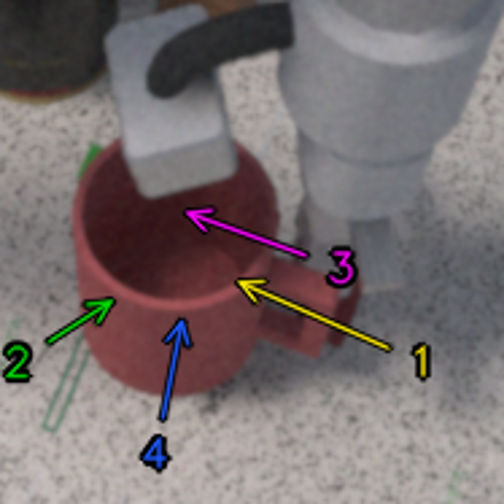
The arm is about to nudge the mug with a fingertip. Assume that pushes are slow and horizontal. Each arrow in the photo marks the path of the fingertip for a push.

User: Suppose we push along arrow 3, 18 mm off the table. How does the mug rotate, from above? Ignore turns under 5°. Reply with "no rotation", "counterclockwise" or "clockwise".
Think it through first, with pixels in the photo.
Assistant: The push goes from [305, 255] to [188, 213].
In the photo, it goes mostly left.
The center of mass is at [186, 280]. Projected to the push's height, it's at [185, 298].
The push's line passes above the center of mass.
Pushing left, above the center of mass, turns it counterclockwise.
Answer: counterclockwise
